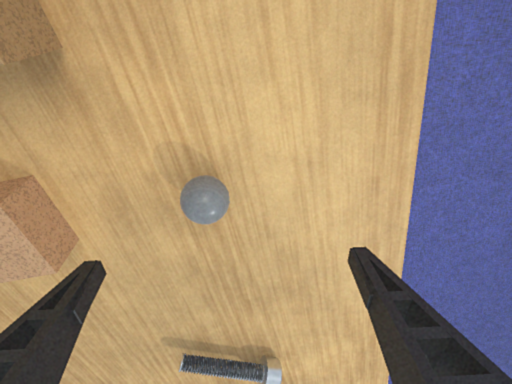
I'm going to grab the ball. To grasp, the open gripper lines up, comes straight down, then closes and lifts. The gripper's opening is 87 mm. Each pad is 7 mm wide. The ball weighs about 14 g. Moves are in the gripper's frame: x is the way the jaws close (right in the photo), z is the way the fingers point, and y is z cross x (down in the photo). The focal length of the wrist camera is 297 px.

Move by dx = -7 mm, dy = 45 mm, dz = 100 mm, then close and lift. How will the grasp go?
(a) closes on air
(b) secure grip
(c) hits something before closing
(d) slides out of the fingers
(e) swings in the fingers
b

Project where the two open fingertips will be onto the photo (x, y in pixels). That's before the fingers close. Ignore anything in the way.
(168, 204) and (289, 198)

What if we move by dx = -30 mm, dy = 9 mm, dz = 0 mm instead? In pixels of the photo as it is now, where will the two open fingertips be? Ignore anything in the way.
(32, 288) and (266, 276)

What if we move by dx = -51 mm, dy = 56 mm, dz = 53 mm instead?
(81, 268) and (225, 261)

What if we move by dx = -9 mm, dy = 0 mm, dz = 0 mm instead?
(78, 268) and (323, 255)

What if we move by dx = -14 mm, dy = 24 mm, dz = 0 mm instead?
(87, 310) and (305, 298)

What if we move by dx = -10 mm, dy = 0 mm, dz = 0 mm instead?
(74, 268) and (319, 255)

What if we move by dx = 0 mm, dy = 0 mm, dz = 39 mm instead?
(137, 202) and (323, 193)

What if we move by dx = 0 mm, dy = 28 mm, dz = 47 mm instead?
(154, 236) and (315, 228)

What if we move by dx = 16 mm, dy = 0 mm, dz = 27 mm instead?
(165, 217) and (366, 207)
